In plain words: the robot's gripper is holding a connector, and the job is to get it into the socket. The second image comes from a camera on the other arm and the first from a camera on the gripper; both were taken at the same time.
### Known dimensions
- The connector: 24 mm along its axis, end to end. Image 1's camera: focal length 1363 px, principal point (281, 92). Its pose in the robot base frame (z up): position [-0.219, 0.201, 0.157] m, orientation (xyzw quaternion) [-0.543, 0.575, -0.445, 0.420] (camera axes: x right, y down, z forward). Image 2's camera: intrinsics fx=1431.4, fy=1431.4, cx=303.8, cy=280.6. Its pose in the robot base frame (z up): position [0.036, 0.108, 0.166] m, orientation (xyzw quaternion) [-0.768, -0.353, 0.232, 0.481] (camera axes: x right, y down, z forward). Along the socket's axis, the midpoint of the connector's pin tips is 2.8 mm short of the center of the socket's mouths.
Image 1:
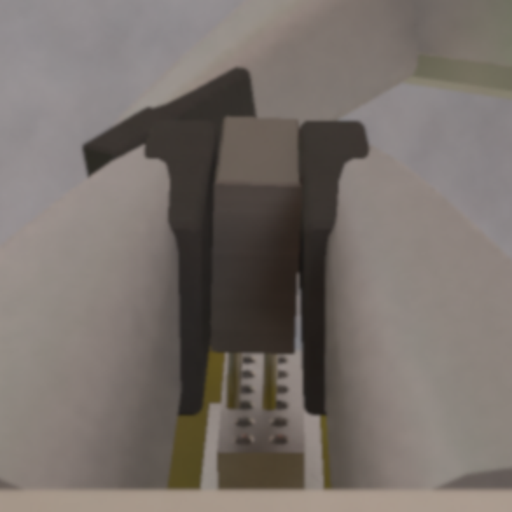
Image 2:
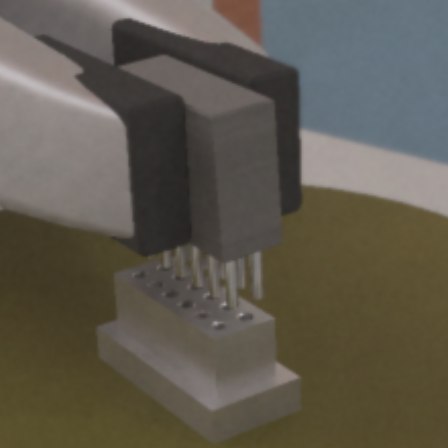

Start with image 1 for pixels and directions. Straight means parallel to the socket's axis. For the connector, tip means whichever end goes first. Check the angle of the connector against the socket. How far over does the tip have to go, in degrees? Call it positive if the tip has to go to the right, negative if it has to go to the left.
+2°
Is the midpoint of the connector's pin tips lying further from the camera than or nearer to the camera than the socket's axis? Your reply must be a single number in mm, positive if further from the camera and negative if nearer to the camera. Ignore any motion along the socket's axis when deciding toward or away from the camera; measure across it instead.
+1
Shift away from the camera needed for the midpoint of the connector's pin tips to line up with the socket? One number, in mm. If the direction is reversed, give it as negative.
-1
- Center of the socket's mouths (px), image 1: (262, 397)
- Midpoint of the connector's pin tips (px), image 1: (252, 366)
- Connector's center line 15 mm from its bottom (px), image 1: (257, 230)
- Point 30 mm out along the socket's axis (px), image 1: (261, 116)
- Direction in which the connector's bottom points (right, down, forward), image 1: [-0.04, 0.97, 0.25]
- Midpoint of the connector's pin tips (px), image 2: (203, 275)
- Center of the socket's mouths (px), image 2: (191, 295)
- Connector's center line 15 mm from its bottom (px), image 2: (193, 157)
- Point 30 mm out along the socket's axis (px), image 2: (177, 50)
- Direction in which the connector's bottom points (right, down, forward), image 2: [0.05, 0.89, 0.45]
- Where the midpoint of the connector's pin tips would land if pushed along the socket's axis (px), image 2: (204, 296)
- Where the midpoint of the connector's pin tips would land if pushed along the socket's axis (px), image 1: (253, 391)
